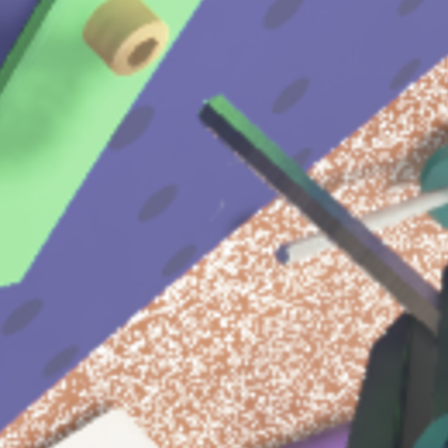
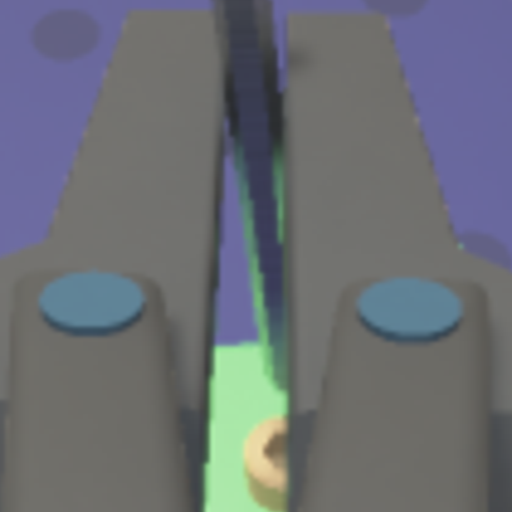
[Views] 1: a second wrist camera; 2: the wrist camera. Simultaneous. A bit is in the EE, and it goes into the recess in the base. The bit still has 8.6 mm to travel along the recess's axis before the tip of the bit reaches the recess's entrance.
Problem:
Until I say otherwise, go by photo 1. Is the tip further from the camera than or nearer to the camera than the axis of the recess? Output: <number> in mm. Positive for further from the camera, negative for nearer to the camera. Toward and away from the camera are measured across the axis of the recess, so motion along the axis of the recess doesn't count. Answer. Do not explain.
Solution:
2.1

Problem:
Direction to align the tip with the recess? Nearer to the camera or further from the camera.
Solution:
Nearer

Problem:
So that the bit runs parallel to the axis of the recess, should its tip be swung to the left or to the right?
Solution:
Right

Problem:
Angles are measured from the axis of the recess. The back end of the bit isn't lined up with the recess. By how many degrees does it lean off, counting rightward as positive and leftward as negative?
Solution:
+3°

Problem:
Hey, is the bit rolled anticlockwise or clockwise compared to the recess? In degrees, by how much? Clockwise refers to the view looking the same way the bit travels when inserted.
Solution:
Hard to tell from this view: probably between 23° clockwise and 7° anticlockwise. I'd look again from closer, or from another side.

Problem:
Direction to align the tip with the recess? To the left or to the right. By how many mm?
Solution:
Left, 0.9 mm

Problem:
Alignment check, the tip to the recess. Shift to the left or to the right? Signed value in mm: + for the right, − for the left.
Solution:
-0.9
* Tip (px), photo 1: (209, 108)
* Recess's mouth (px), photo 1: (142, 51)
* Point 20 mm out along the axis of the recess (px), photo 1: (273, 189)
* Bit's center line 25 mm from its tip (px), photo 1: (391, 274)
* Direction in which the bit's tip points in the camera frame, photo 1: [-0.72, -0.65, 0.23]
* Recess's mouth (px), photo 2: (286, 450)
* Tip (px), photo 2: (287, 375)
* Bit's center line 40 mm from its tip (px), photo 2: (248, 55)
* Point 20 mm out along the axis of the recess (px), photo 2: (289, 325)
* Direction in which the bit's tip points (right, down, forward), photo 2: [0.11, 0.67, 0.73]
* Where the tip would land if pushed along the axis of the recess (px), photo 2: (285, 426)
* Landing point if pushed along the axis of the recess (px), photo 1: (155, 52)

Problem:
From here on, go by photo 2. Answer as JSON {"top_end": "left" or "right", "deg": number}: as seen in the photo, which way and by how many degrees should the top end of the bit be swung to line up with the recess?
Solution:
{"top_end": "right", "deg": 4}
